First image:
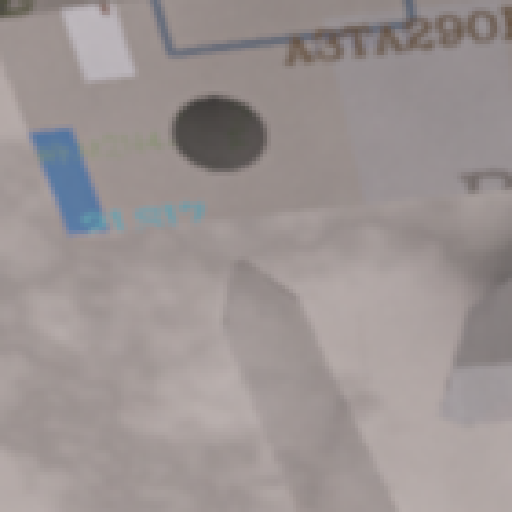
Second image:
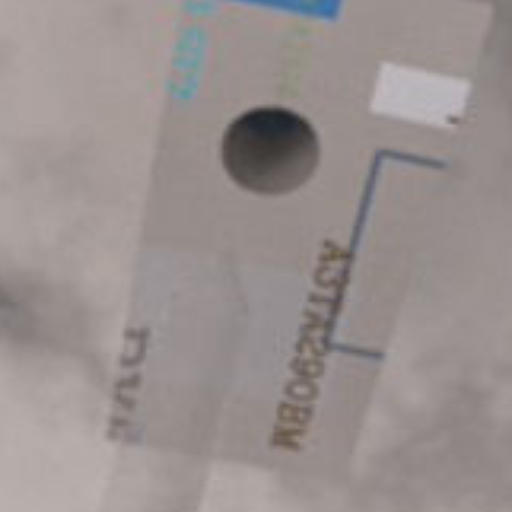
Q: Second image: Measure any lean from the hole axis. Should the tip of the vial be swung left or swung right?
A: It should be swung left.

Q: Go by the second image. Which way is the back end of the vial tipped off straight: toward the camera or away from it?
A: The back end is tipped away from the camera.

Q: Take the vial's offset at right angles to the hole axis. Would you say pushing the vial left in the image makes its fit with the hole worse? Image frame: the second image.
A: Yes

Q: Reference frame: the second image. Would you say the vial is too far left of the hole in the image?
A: Yes

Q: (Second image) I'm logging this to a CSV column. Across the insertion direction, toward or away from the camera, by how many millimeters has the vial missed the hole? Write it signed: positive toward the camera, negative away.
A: -3

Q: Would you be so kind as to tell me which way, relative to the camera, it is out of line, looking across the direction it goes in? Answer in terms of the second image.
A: Away from the camera

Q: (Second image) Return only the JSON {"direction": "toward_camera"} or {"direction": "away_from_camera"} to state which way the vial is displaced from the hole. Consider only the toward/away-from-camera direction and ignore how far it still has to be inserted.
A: {"direction": "away_from_camera"}
